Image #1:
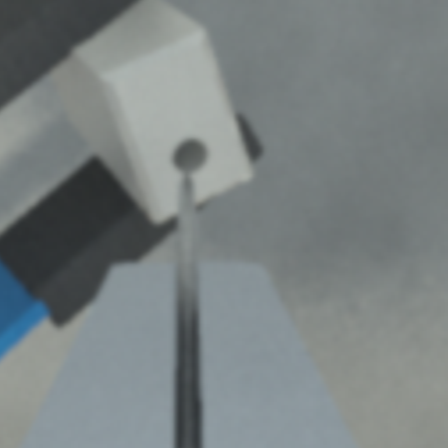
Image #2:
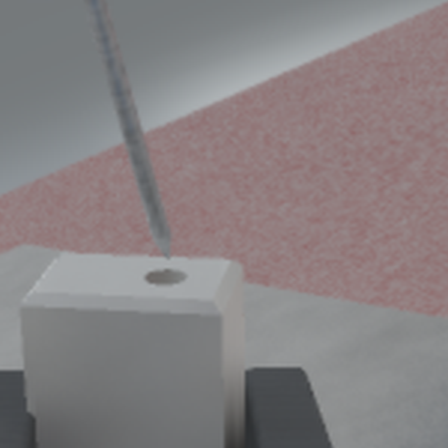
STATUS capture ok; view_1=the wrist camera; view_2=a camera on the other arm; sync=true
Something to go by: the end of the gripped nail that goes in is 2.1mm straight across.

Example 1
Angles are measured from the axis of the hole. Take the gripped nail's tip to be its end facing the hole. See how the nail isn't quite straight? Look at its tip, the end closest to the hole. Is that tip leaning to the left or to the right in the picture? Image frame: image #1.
Right
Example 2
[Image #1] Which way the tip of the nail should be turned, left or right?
It should be turned to the left.
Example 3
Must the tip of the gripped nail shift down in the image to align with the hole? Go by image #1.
no
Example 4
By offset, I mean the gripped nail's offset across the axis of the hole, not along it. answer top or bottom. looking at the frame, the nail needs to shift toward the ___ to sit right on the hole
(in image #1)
top
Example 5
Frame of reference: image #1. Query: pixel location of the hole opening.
(190, 156)
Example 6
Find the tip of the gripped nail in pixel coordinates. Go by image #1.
(186, 175)
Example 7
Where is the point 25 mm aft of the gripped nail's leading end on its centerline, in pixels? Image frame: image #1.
(187, 262)
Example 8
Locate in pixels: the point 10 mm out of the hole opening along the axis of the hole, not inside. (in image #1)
(219, 185)
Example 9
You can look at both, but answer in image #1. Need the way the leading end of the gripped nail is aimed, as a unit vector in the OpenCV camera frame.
[-0.01, -0.30, 0.96]
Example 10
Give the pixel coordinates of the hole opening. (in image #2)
(165, 277)
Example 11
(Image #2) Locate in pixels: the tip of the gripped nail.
(168, 259)
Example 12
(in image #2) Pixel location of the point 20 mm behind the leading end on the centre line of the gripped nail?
(123, 101)
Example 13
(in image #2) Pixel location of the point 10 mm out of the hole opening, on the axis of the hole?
(162, 189)
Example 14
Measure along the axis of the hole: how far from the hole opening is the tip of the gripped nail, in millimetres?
2.8 mm
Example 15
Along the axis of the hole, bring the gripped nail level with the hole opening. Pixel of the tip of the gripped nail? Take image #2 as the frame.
(169, 283)
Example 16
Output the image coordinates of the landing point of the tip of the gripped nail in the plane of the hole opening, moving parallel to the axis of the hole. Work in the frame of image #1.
(179, 167)
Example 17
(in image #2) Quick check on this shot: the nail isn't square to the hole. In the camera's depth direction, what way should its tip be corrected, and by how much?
Toward the camera, 17.0°
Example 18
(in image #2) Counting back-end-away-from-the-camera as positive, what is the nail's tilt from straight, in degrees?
-17.0 degrees
